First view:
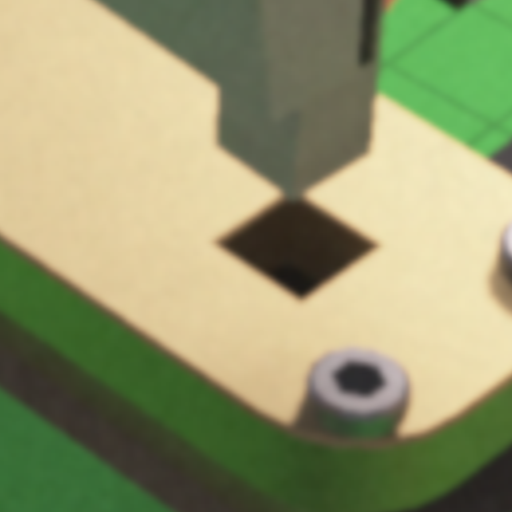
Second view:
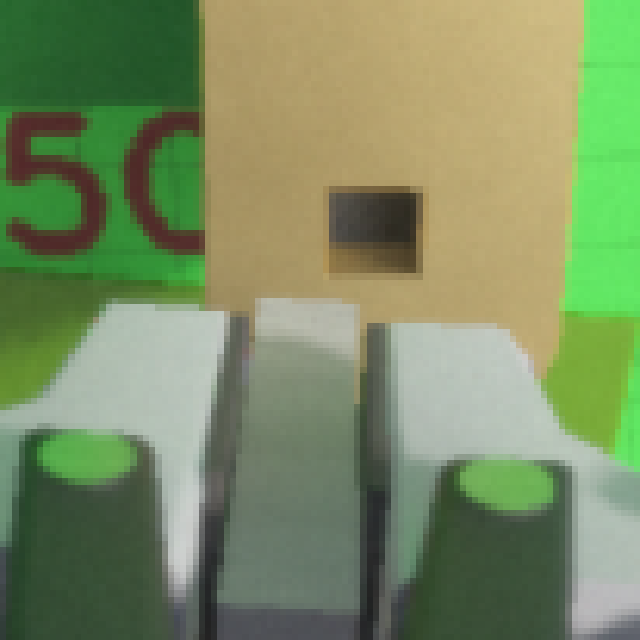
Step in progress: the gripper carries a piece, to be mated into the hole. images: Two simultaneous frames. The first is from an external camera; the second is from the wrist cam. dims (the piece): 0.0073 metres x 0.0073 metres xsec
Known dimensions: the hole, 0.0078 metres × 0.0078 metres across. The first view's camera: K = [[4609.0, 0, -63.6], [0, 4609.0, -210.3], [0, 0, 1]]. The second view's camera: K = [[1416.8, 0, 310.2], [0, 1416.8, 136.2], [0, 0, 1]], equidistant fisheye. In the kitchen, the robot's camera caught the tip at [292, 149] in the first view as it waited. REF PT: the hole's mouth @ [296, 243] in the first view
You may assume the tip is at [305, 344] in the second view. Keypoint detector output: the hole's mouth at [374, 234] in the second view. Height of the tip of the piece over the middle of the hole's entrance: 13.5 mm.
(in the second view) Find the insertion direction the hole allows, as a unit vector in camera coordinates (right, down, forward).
[0.03, -0.33, 0.94]
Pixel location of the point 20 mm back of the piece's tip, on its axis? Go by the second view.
[295, 492]
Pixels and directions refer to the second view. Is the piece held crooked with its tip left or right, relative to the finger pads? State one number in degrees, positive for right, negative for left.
0
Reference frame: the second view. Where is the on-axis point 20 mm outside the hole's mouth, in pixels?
[378, 347]
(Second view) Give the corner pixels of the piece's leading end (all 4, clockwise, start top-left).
[259, 297], [357, 304], [350, 389], [254, 383]
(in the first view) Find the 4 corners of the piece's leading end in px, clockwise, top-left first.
[213, 145], [292, 98], [372, 153], [292, 201]
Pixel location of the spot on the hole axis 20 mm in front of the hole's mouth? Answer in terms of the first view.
[315, 14]
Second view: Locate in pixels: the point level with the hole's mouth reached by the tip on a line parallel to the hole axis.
[310, 269]
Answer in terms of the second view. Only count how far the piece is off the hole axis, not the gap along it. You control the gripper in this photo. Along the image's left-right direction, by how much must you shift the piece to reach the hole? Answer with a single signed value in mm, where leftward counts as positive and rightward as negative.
-5.2 mm
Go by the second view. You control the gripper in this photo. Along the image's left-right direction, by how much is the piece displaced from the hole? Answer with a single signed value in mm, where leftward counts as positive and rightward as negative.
+5.2 mm
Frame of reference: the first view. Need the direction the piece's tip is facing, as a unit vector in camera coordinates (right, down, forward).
[-0.02, 0.81, 0.59]
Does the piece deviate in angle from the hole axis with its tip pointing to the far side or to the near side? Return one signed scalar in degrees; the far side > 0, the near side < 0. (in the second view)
0
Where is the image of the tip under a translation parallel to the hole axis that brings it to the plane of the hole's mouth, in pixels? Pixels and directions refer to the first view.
[280, 303]
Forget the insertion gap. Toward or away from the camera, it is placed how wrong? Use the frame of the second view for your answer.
Too far away from the camera
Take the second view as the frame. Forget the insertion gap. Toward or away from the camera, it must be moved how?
Toward the camera
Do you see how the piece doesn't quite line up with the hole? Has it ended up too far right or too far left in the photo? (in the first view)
It's ended up too far left.
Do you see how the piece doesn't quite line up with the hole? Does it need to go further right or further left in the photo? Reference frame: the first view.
It needs to go further right.
